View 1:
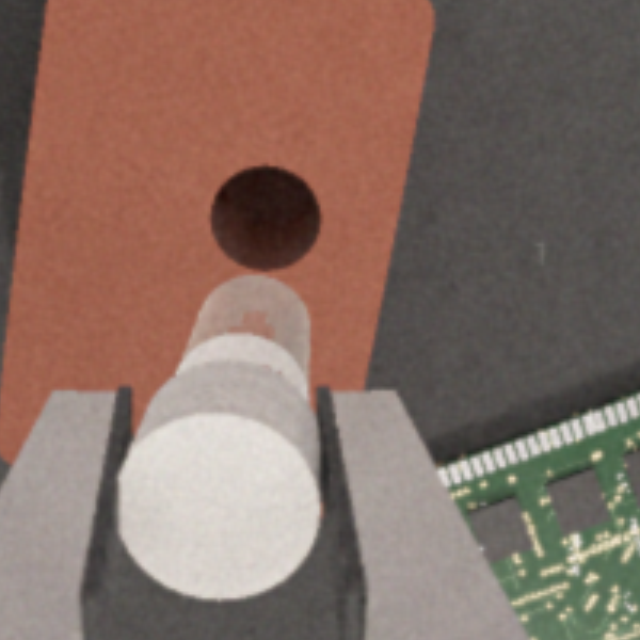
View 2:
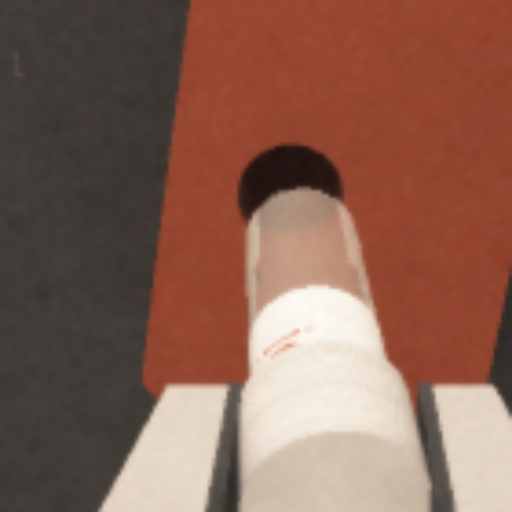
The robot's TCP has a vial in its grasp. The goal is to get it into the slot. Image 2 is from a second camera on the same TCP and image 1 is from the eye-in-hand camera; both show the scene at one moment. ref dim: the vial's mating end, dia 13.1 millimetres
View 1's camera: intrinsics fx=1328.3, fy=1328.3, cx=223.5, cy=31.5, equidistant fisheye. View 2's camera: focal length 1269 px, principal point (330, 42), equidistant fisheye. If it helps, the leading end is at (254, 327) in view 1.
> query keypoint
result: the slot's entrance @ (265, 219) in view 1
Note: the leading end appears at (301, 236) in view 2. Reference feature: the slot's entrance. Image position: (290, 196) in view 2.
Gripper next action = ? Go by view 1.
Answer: Swing the vial's rear end 7° away from the viewer, pivoting on its leading end. Shift the vial 3.8 mm toward the viewer. Then push it straight in.
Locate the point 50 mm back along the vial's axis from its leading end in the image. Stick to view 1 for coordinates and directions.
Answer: (221, 487)
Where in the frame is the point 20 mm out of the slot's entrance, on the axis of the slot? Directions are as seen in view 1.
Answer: (259, 266)
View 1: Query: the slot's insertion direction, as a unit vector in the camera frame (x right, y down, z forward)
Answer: [0.07, -0.16, 0.99]
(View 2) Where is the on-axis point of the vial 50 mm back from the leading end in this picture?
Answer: (333, 479)
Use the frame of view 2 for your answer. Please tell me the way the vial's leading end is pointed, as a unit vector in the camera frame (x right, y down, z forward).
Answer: [-0.07, -0.27, 0.96]
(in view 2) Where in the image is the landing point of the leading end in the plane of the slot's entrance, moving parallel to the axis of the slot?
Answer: (291, 170)
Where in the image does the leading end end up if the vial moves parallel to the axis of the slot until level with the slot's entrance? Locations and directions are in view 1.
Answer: (264, 245)
